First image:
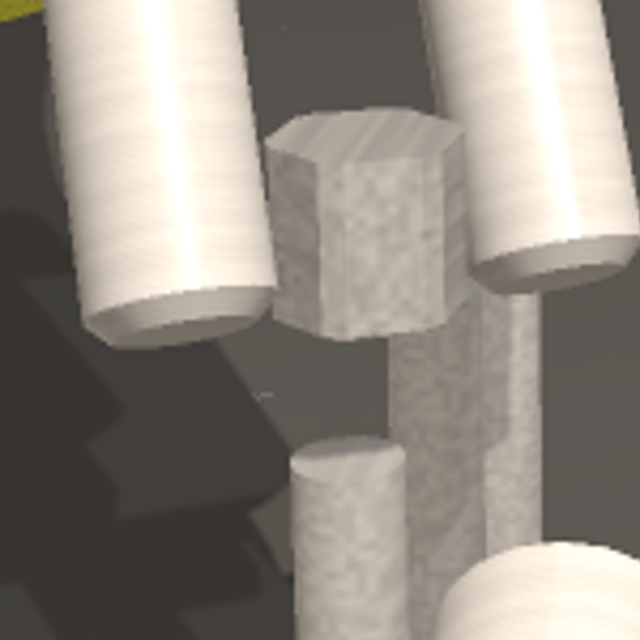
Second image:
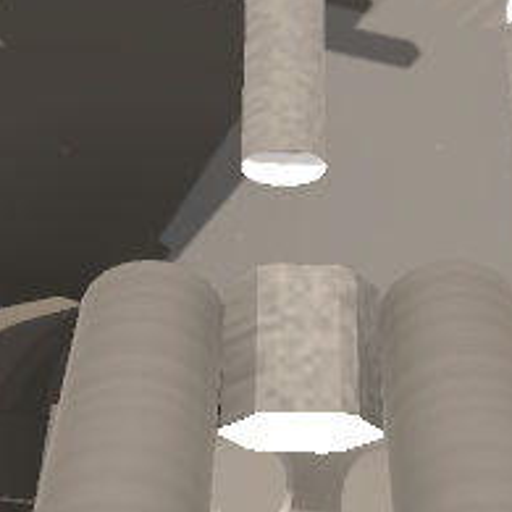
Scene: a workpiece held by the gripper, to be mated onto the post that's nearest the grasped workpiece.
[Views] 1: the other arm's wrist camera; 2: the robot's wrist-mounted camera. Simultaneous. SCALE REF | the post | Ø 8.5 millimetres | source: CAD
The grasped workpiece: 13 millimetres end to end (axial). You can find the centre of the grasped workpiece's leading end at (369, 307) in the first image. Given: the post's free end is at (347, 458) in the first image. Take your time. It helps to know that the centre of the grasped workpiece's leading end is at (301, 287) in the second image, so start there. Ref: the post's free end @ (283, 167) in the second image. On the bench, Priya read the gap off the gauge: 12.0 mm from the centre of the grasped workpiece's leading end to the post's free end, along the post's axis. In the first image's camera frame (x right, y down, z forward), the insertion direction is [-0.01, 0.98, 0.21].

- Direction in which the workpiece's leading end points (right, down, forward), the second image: [0.00, -0.82, 0.57]
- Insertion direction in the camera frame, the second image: [0.00, -0.82, 0.57]
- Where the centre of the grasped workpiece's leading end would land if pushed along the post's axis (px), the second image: (301, 170)
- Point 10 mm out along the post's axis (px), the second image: (282, 264)
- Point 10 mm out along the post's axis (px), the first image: (344, 332)
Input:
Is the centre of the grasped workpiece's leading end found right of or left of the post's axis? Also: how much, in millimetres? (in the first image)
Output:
1.9 mm right
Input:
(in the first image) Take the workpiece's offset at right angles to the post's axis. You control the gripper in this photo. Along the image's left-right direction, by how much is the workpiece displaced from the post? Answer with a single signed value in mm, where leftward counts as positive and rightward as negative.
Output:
-1.9 mm
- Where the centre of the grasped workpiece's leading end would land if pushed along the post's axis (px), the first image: (373, 458)
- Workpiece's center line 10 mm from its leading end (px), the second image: (301, 395)
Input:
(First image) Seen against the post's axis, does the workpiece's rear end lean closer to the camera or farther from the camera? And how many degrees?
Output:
0°
